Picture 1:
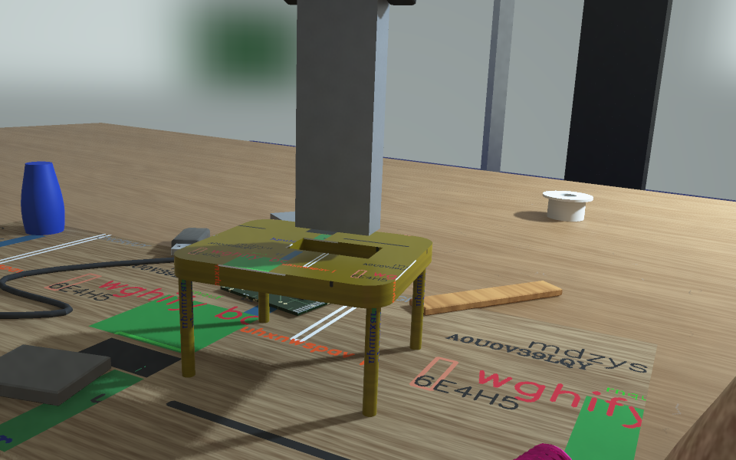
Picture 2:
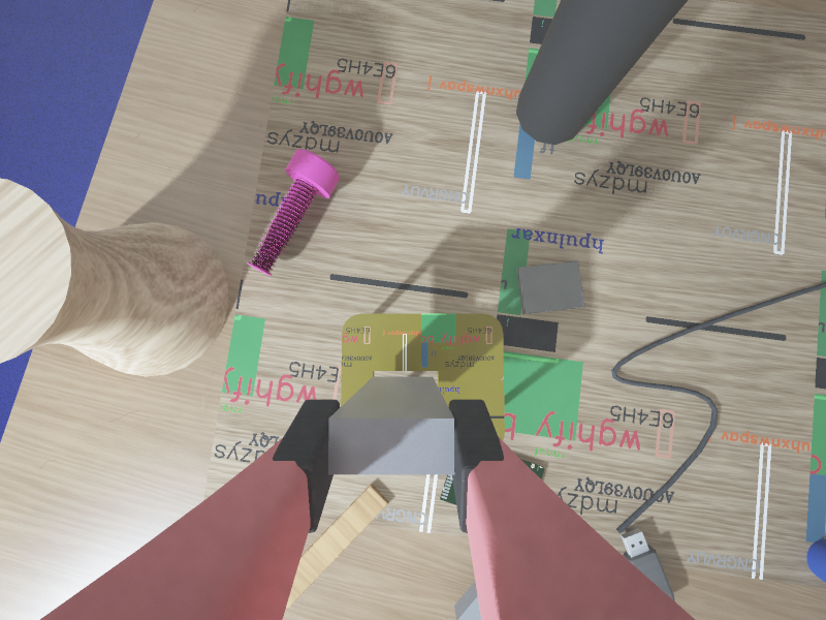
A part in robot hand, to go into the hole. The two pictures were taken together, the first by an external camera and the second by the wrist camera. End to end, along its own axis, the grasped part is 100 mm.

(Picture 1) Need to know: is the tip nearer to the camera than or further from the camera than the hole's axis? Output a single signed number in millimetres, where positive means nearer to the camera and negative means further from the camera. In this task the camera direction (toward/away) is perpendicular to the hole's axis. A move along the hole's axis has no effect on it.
0.5
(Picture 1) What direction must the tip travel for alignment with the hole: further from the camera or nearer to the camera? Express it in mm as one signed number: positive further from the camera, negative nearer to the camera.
0.5
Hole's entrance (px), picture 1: (334, 247)
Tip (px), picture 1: (337, 227)
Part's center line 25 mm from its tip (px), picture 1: (339, 163)
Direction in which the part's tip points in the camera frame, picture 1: [-0.04, 0.97, 0.25]
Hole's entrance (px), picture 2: (405, 388)
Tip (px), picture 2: (402, 390)
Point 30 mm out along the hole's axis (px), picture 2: (404, 396)
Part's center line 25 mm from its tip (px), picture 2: (401, 397)
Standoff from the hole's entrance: 8.2 mm
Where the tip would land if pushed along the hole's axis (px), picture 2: (403, 387)
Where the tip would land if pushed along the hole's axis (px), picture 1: (337, 248)
